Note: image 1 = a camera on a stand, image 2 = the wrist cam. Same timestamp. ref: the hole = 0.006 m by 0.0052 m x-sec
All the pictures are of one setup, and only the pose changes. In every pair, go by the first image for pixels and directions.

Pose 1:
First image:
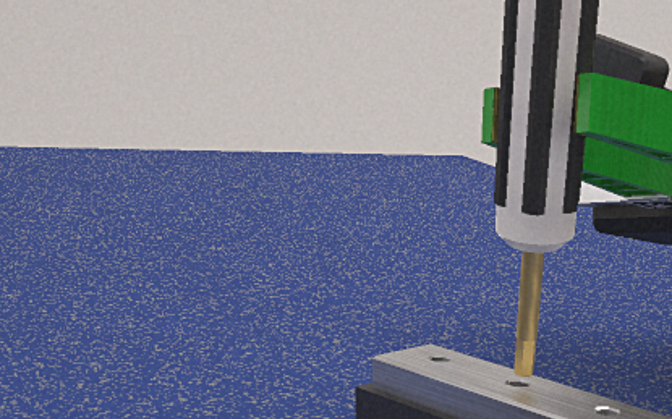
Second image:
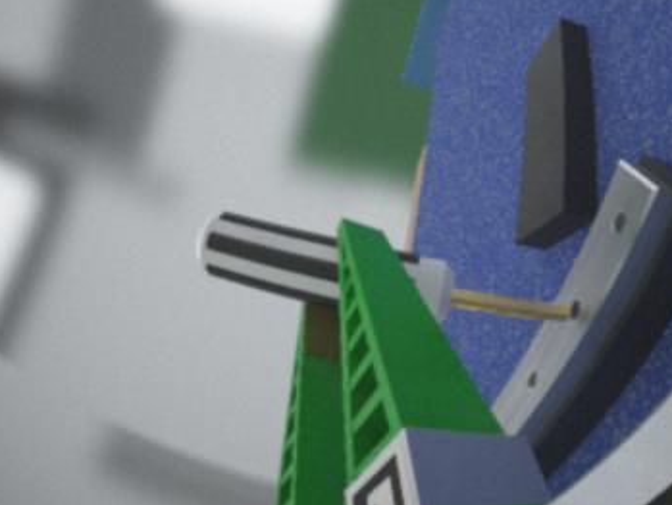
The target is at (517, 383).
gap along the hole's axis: 2.5 mm

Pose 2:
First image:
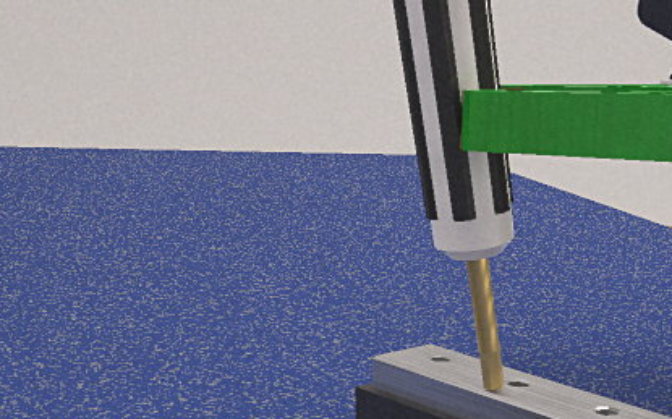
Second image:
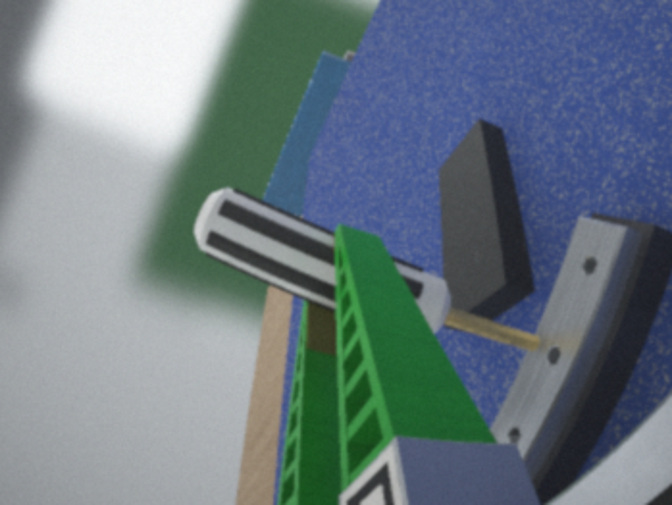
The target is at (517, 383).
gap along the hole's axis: 0.6 mm

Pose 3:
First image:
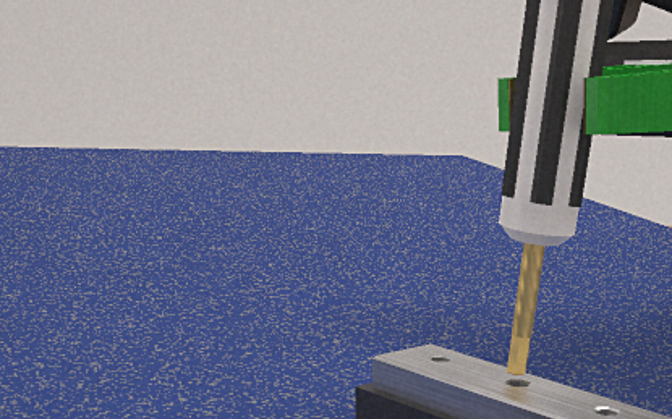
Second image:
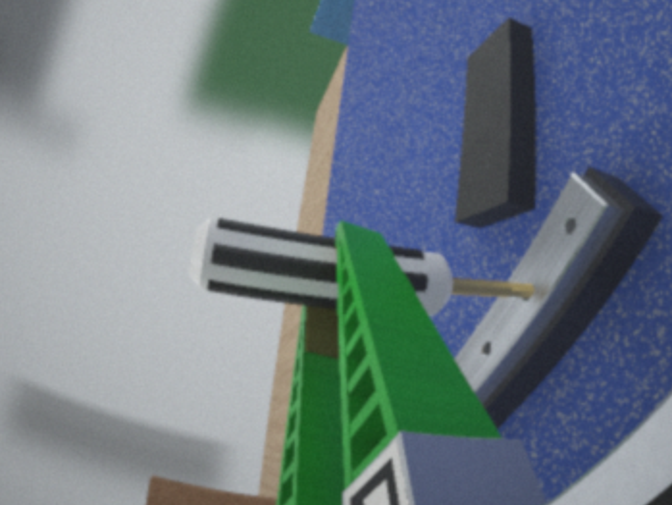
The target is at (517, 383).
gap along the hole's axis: 1.5 mm

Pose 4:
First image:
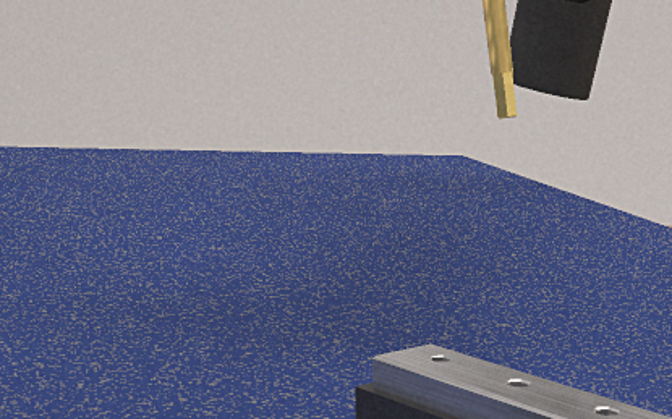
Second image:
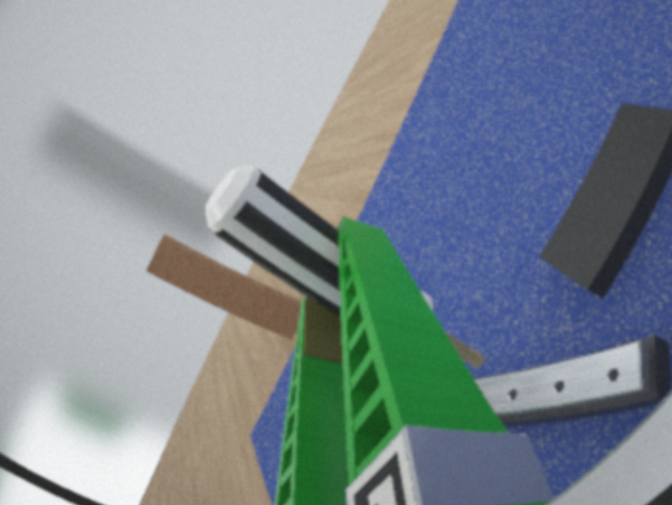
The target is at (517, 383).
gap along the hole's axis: 62.8 mm

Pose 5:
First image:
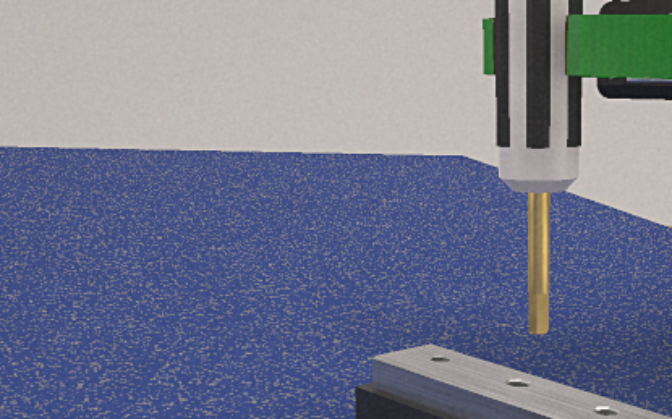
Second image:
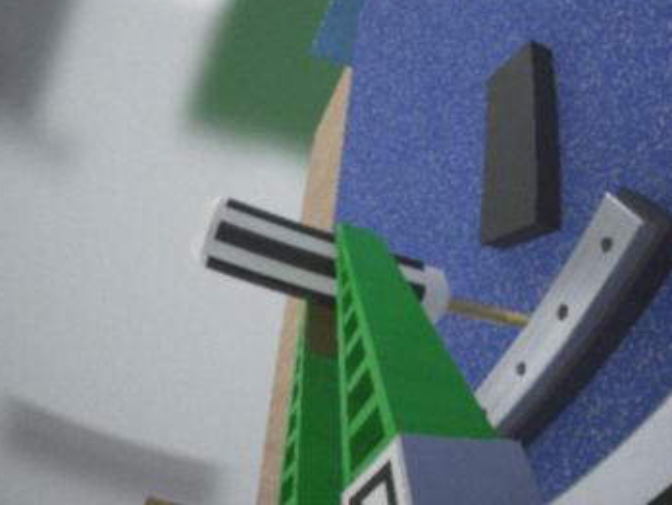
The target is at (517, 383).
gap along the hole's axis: 14.1 mm
